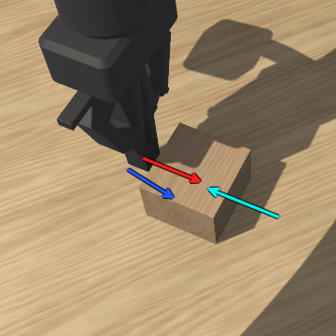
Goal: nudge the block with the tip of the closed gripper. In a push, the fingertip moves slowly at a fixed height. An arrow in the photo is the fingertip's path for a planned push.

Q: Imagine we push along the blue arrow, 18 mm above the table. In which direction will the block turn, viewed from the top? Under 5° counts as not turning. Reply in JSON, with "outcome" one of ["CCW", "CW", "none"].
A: {"outcome": "CCW"}

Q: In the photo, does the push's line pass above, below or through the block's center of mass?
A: Below it

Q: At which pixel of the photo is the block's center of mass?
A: (197, 182)

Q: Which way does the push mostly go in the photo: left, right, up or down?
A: right
